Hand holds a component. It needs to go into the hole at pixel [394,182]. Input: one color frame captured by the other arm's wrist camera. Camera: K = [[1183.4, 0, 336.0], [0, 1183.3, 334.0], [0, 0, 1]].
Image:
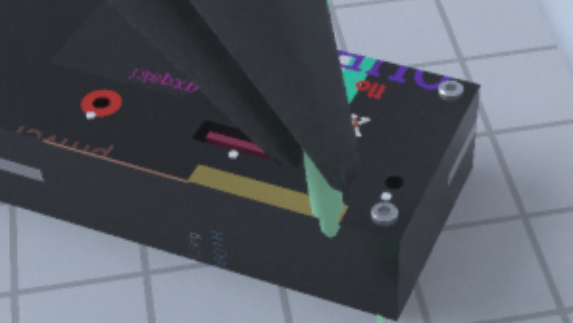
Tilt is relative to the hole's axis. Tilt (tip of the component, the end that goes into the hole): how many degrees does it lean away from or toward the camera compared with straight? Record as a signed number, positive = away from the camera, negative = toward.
-4°

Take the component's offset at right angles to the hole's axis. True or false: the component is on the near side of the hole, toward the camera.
True

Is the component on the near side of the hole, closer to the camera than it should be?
Yes

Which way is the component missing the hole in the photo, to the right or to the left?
It's missing it to the left.

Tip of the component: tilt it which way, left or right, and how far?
5° to the left

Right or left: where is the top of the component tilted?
left
